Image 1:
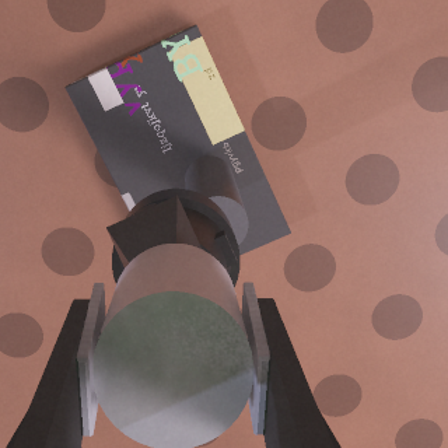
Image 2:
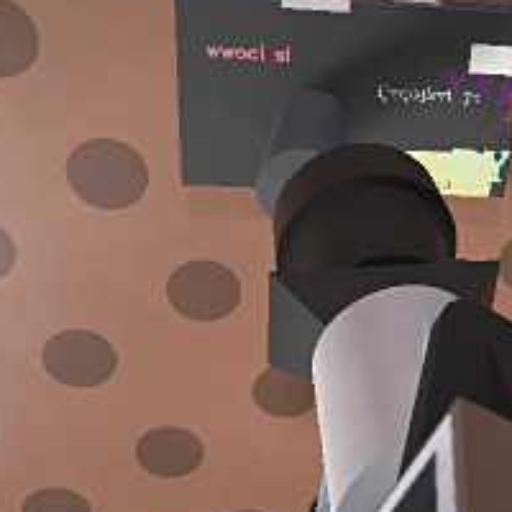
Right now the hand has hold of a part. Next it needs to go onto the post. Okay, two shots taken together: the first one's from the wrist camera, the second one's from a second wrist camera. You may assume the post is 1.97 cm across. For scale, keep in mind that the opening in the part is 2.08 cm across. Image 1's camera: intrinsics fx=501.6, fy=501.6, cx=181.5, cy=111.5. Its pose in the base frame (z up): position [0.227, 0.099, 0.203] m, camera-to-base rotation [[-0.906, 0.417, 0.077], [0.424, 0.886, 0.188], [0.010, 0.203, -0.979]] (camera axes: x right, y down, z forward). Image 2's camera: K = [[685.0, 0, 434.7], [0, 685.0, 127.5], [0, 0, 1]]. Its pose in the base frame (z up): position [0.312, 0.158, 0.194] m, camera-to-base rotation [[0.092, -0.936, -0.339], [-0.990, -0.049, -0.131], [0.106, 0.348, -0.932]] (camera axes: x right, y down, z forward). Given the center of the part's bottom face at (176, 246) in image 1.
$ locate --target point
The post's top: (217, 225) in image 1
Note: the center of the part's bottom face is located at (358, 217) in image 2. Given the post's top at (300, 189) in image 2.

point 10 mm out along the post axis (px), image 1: (220, 239)
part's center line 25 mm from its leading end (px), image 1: (175, 282)
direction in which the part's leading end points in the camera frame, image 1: [0.00, -0.04, 1.00]
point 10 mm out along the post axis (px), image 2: (297, 210)
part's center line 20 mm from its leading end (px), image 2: (378, 285)
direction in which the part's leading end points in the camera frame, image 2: [-0.25, -0.41, 0.88]
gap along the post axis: 29.3 mm
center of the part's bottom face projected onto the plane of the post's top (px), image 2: (358, 155)
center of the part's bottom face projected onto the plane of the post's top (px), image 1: (176, 203)
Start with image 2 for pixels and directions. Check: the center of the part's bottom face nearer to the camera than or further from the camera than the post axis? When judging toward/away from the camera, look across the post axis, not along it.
nearer
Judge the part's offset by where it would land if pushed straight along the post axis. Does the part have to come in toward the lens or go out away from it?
out
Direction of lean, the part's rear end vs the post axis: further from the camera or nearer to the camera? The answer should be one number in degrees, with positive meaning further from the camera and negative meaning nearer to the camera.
3
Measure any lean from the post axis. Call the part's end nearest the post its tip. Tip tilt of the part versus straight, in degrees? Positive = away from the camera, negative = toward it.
-3°
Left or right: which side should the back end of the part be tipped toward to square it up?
Left
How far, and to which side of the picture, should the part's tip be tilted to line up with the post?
9° to the right
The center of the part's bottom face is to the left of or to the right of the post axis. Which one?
right
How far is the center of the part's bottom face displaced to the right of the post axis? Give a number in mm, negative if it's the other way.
12.0
